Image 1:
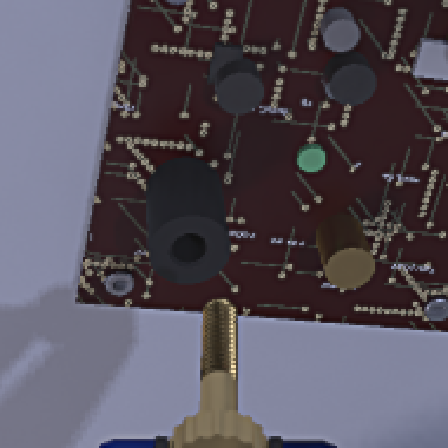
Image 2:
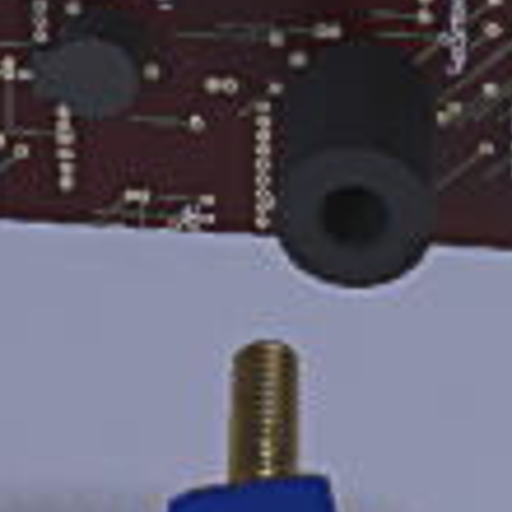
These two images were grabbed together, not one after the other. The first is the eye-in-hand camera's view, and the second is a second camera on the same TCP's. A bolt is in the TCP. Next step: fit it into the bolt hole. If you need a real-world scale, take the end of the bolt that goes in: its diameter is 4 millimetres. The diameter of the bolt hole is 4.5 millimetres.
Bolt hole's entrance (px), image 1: (189, 250)
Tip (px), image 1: (220, 312)
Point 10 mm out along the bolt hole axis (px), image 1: (195, 308)
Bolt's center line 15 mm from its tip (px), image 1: (218, 431)
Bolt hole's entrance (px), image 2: (353, 219)
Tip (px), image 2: (266, 363)
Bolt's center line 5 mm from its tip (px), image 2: (264, 435)
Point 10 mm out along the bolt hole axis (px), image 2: (345, 327)
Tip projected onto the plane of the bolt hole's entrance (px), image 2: (287, 195)
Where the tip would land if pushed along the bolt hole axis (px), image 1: (208, 223)

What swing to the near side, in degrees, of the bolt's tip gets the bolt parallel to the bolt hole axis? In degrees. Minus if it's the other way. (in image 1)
-2

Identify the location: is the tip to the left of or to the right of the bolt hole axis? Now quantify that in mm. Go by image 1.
Right, 2.7 mm

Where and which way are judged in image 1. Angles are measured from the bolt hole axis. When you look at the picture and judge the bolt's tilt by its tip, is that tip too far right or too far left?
The tip is too far right.

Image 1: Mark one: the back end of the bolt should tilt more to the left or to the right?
right

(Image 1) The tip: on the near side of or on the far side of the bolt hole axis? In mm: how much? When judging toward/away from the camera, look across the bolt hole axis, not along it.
Near side, 3.7 mm

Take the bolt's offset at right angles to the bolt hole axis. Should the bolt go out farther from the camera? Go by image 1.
Yes

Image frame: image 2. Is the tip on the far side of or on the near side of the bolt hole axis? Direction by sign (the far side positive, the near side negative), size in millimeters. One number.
-1.3

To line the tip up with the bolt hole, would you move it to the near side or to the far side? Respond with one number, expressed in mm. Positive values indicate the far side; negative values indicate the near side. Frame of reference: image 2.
1.3
